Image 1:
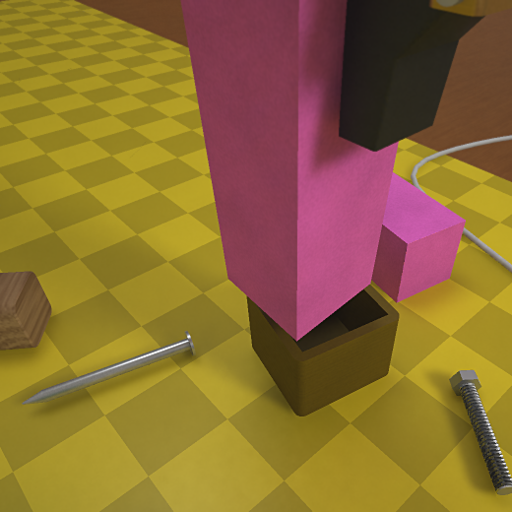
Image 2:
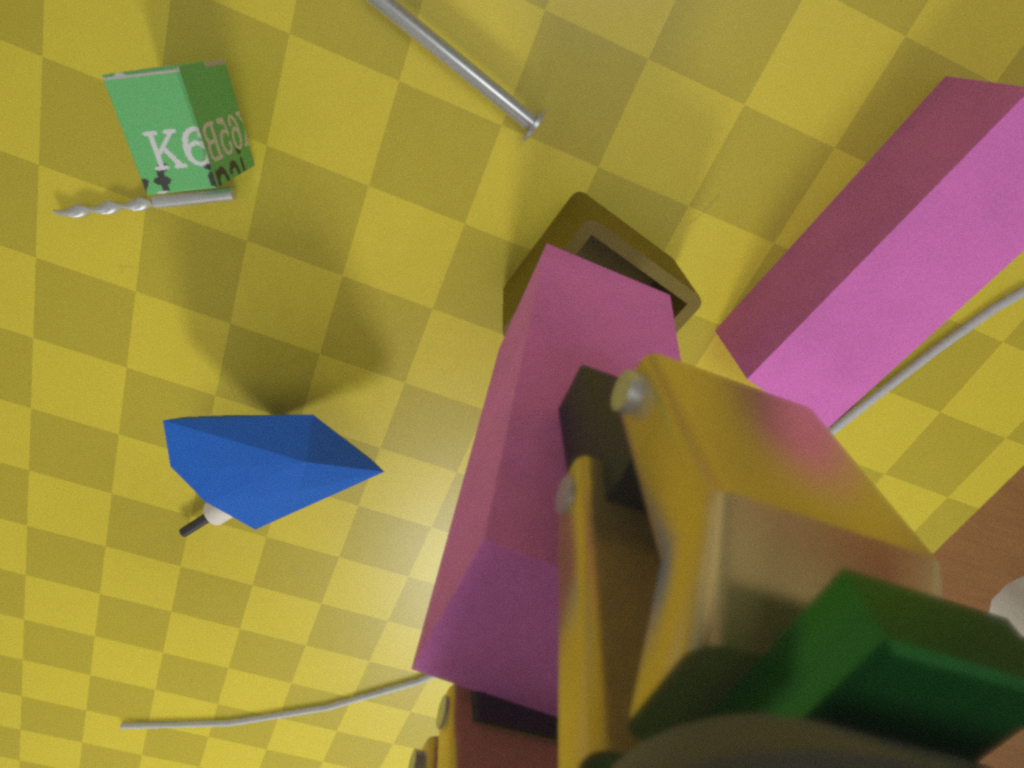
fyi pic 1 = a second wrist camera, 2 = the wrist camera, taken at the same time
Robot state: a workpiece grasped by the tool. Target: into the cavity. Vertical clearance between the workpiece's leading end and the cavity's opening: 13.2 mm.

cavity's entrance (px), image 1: (320, 301)
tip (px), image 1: (299, 281)
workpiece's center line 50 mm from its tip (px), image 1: (301, 143)
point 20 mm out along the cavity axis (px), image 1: (322, 255)
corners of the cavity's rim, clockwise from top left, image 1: (256, 289), (335, 260), (388, 314), (302, 352)
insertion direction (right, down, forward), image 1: [-0.02, 0.74, 0.68]
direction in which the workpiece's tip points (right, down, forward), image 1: [-0.04, 0.62, 0.78]
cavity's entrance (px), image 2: (600, 317)
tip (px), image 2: (580, 323)
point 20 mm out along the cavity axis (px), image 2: (611, 351)
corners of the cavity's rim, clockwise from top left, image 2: (591, 234), (687, 303), (608, 390), (515, 331)
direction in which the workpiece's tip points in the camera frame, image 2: [0.14, -0.57, 0.81]
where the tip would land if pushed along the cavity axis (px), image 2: (575, 302)
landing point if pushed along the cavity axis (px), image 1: (299, 310)

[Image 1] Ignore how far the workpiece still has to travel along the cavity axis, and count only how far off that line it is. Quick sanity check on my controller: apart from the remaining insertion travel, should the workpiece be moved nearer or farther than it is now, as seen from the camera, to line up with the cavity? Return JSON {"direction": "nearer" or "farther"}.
{"direction": "farther"}

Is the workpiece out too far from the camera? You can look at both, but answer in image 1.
No

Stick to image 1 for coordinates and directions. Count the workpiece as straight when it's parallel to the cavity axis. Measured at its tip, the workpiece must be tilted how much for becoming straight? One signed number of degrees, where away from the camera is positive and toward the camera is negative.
-9.0°

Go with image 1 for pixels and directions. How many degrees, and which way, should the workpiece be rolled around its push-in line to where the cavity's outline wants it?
13.8° clockwise.

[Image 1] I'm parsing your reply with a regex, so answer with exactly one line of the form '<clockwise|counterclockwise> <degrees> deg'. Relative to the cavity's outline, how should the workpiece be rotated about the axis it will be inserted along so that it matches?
clockwise 13.8 deg

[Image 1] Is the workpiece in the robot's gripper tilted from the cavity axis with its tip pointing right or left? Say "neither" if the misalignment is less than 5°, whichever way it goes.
neither

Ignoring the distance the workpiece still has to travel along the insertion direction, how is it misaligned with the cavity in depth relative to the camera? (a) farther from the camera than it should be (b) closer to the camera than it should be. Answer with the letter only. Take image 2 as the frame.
b

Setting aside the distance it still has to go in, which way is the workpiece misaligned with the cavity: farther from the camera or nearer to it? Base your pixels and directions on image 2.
Nearer
